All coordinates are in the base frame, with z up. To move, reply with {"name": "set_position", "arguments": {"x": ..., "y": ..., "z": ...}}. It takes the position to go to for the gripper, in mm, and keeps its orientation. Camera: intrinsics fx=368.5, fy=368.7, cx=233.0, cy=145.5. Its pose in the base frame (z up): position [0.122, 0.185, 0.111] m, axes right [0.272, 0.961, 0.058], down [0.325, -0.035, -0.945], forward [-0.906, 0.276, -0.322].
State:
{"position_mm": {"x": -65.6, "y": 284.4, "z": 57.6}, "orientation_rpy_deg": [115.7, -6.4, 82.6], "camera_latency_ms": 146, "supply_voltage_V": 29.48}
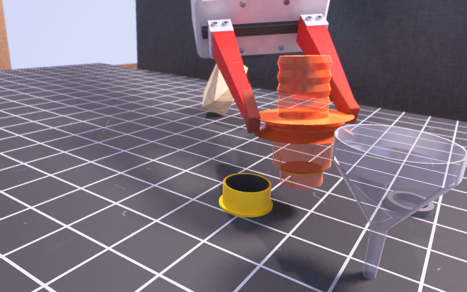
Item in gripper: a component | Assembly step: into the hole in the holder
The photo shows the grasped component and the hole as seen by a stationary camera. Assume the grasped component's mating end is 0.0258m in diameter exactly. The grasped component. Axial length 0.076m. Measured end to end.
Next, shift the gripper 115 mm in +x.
{"name": "set_position", "arguments": {"x": 49.4, "y": 284.4, "z": 57.6}}
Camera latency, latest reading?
146 ms
